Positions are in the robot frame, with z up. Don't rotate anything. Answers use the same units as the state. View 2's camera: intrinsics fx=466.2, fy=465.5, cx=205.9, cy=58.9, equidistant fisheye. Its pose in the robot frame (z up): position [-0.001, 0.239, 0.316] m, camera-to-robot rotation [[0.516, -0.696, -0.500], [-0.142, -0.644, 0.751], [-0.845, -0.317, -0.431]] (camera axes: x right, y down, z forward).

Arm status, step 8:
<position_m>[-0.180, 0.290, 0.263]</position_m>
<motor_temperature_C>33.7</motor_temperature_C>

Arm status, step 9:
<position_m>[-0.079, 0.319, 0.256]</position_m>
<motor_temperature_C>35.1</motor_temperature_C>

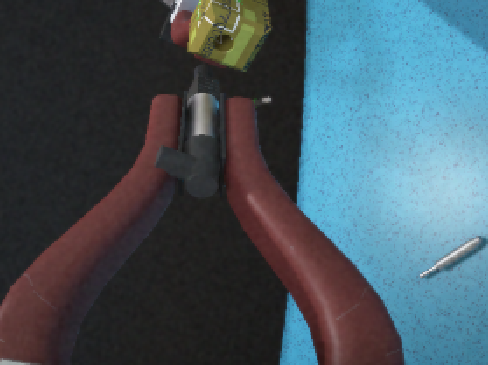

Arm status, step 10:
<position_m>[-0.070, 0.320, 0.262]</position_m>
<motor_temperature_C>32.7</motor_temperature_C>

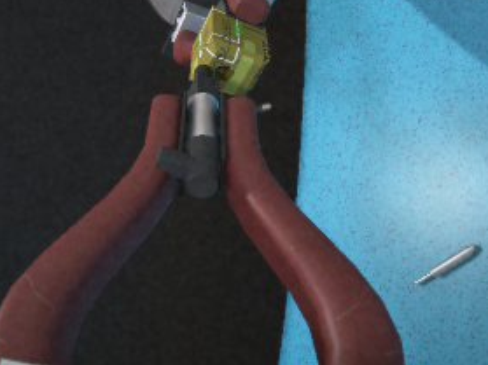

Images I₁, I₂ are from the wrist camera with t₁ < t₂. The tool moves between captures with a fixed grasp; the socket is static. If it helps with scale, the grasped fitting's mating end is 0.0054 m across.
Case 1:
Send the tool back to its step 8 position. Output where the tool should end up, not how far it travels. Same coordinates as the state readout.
[-0.180, 0.290, 0.263]
